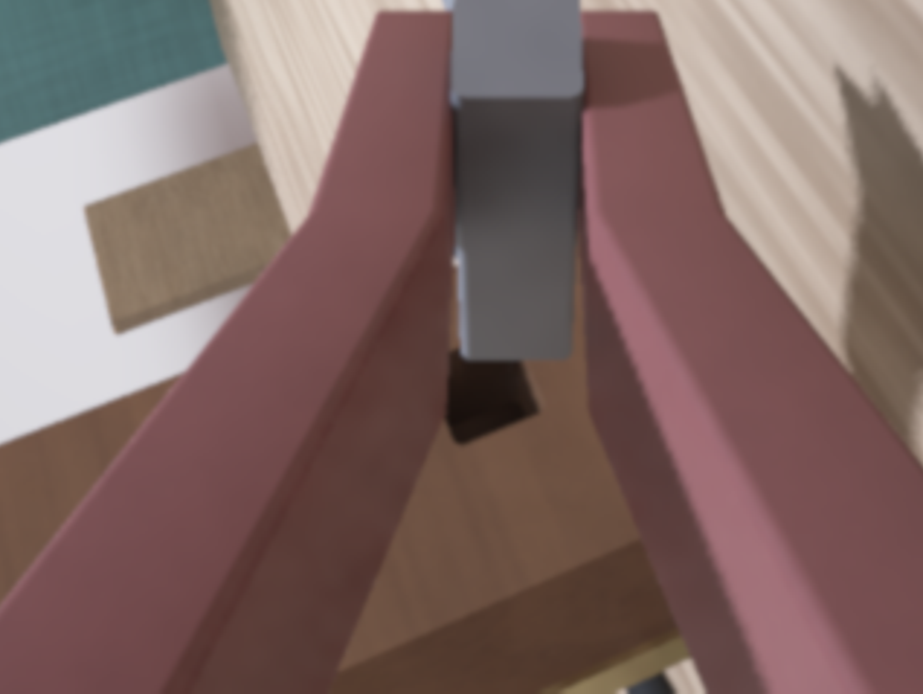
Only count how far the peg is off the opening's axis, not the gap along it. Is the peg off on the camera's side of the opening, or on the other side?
the camera's side

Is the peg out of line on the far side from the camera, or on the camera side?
On the camera side, 10 mm.

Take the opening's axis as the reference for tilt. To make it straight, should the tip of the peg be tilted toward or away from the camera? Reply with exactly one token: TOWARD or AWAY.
TOWARD

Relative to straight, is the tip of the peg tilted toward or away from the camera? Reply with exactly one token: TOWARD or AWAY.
AWAY

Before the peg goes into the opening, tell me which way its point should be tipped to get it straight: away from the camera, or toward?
Toward

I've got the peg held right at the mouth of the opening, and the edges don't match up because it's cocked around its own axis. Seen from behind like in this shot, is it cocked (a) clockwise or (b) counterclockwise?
a

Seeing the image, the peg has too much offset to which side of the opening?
The right

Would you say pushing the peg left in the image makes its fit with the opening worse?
No

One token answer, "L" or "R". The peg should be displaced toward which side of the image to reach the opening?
L

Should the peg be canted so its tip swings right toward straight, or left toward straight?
Right

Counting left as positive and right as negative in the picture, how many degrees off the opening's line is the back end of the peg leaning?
-3°
